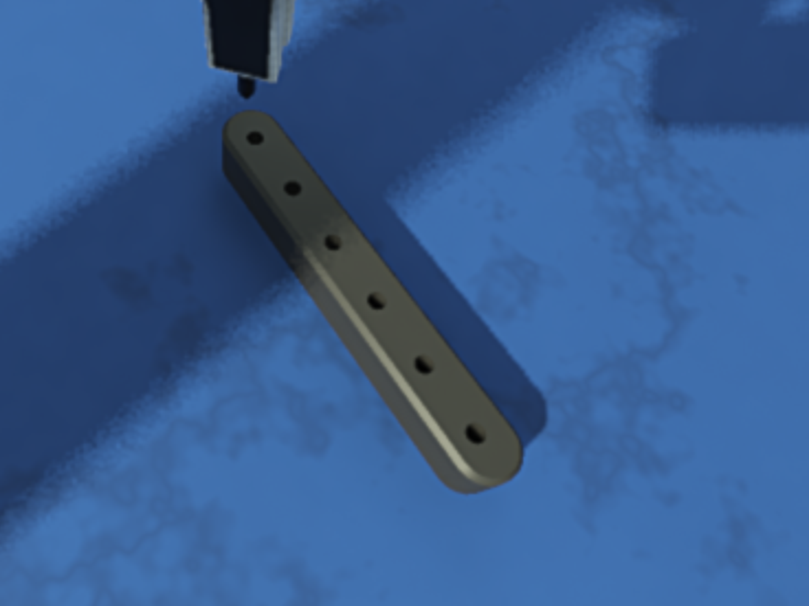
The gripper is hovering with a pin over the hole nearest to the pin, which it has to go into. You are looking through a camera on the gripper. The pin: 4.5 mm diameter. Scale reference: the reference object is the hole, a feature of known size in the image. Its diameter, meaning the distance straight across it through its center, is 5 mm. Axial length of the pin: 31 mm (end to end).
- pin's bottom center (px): (246, 96)
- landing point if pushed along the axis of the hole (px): (244, 147)
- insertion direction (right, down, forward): [-0.04, 0.40, 0.91]

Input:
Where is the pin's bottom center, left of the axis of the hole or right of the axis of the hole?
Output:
left
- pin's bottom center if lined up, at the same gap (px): (258, 87)

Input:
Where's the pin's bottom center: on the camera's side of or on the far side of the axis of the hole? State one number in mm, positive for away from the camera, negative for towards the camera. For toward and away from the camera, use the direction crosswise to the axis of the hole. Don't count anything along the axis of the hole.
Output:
-3.3

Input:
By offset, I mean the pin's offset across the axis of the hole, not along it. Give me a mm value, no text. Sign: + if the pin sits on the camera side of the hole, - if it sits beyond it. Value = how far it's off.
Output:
3.3

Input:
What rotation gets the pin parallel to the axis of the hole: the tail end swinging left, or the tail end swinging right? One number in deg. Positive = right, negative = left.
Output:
2
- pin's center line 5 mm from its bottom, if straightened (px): (247, 82)

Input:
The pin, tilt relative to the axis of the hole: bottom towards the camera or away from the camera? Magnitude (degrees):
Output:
away, 7°
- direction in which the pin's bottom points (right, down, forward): [0.00, 0.29, 0.96]
